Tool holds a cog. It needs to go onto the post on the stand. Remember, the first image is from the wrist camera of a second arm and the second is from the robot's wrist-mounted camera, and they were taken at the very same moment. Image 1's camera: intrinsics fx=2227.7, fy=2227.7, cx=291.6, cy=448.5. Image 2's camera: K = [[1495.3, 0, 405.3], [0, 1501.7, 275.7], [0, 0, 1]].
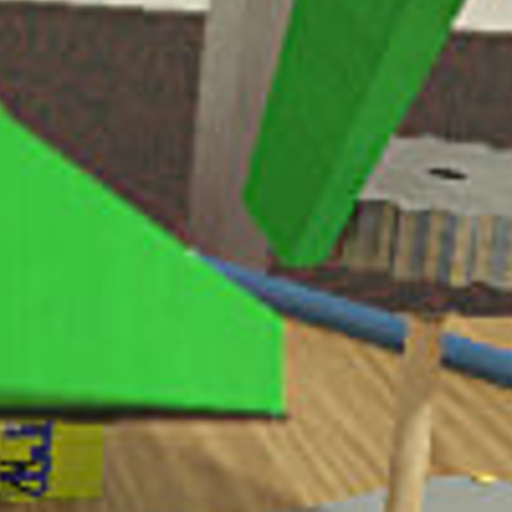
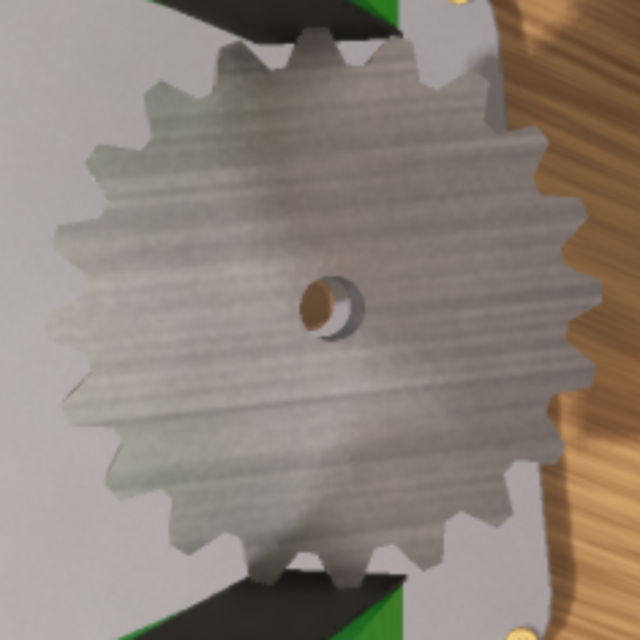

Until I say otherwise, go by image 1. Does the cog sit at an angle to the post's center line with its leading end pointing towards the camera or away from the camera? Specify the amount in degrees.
0°
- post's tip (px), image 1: [427, 315]
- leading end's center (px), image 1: [437, 239]
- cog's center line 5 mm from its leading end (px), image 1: [442, 206]
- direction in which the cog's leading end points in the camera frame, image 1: [-0.11, 0.93, 0.34]
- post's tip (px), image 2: [307, 304]
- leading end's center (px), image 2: [320, 306]
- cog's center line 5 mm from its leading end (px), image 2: [326, 307]
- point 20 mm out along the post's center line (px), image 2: [330, 308]
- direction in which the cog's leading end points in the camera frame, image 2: [-0.17, 0.00, 0.99]
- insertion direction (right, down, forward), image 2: [-0.17, 0.00, 0.98]
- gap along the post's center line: 12.0 mm
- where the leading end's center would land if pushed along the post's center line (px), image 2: [306, 304]
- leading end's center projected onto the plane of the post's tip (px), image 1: [427, 315]
